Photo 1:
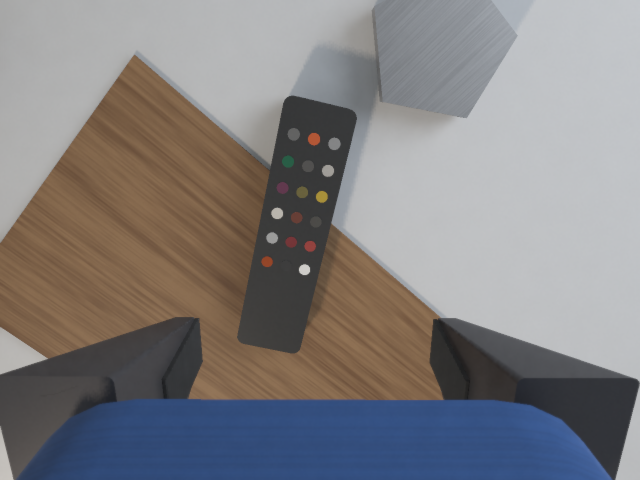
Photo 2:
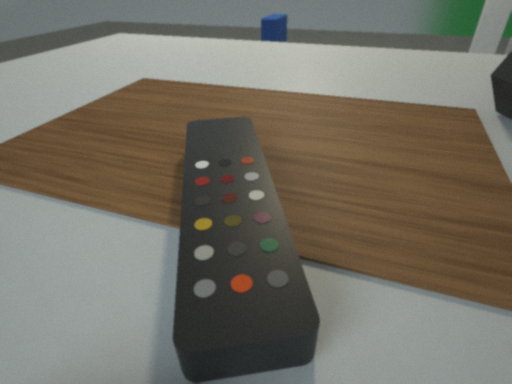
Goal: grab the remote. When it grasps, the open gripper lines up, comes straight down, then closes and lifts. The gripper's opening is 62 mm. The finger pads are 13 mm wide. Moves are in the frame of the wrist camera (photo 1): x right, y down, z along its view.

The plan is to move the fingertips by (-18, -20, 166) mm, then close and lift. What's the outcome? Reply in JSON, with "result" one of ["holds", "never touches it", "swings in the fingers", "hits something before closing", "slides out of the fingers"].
{"result": "holds"}

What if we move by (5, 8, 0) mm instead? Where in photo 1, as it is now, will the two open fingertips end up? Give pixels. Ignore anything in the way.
(220, 371) and (449, 371)

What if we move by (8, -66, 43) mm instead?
(255, 133) and (425, 135)

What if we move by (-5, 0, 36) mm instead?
(212, 317) and (390, 318)

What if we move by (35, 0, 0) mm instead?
(329, 339) and (558, 340)

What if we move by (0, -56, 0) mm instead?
(201, 133) and (431, 135)

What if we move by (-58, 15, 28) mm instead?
(46, 365) and (235, 366)

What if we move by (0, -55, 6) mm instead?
(207, 142) and (425, 143)

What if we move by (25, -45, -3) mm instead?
(294, 171) and (529, 173)
